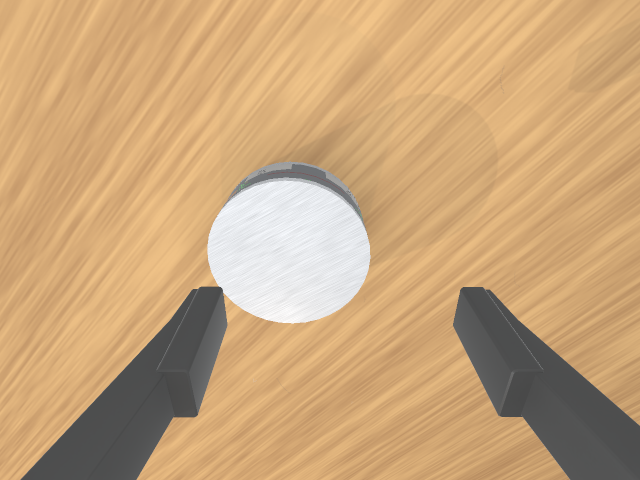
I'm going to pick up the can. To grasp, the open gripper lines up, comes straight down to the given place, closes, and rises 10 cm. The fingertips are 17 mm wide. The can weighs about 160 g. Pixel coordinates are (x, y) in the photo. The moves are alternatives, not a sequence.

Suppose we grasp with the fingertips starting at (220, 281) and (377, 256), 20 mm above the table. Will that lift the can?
Yes.

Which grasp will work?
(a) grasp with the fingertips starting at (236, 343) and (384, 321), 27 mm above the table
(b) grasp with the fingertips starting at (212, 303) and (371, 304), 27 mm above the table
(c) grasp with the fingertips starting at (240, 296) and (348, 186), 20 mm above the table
(c)

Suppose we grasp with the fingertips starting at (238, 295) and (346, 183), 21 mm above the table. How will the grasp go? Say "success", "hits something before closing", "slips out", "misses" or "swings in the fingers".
success

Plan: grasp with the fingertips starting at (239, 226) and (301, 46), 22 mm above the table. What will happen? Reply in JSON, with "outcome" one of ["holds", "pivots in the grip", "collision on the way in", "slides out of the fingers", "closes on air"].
{"outcome": "collision on the way in"}

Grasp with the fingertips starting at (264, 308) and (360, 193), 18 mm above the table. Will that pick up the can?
Yes.

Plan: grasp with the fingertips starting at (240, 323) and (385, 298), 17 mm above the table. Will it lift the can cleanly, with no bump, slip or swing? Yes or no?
No

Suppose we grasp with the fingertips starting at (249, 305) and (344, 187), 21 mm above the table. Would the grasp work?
Yes

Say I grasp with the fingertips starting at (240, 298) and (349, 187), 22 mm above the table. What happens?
It's held firmly, and lifts cleanly.
